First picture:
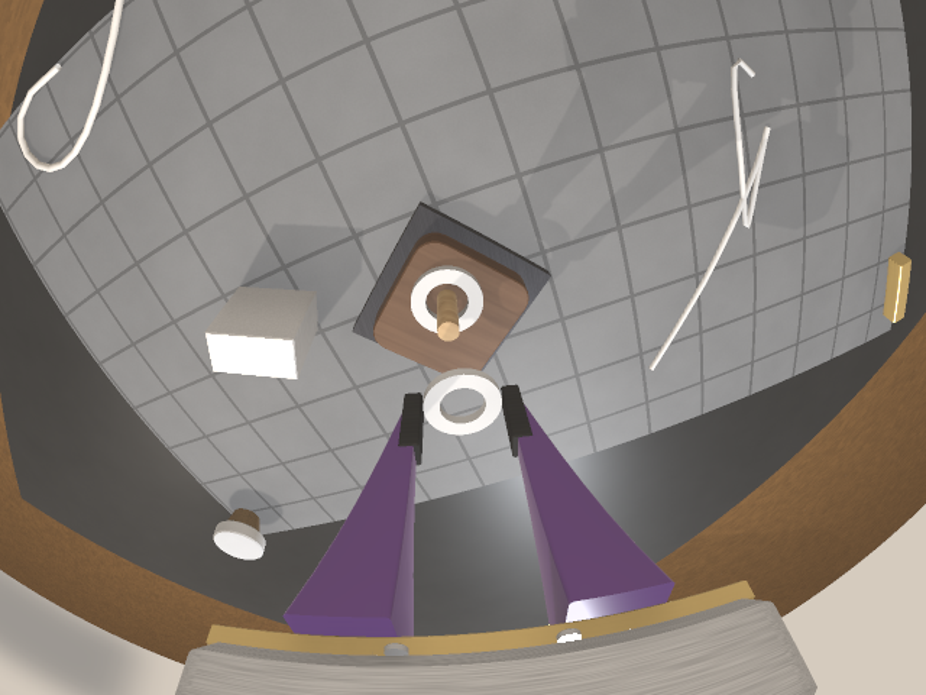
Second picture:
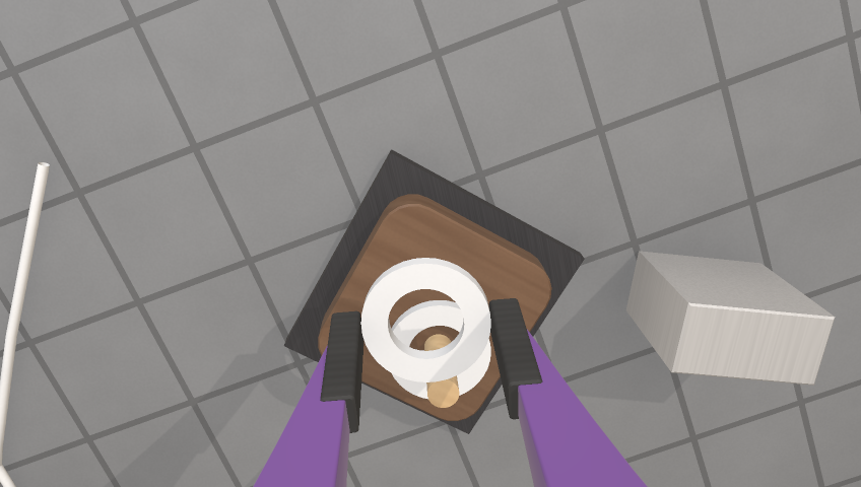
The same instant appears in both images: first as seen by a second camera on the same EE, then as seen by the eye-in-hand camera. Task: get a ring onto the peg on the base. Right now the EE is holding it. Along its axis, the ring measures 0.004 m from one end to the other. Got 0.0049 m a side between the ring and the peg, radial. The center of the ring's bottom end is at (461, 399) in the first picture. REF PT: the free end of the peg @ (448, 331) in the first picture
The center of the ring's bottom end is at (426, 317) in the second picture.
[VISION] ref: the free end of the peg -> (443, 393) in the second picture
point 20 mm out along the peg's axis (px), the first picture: (450, 361)
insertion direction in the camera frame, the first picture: [-0.05, -0.55, 0.83]
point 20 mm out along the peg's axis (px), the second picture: (447, 435)
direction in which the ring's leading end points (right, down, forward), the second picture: [0.02, -0.31, 0.95]
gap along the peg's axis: 8.9 mm
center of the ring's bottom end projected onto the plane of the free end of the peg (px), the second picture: (425, 303)
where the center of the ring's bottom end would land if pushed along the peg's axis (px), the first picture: (460, 385)
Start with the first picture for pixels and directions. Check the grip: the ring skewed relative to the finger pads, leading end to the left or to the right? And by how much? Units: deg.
Unclear from this view: somewhere between 25° left and 6° right. I'd look again from closer, or from another side.
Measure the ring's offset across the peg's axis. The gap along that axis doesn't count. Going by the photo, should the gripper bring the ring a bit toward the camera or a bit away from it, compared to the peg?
A bit toward the camera, 26.9 mm.
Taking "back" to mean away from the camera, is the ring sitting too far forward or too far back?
too far back
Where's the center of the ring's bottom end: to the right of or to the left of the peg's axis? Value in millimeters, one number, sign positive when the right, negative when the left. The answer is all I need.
3.4
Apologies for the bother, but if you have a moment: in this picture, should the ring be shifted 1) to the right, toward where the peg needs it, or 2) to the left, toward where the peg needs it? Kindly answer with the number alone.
2
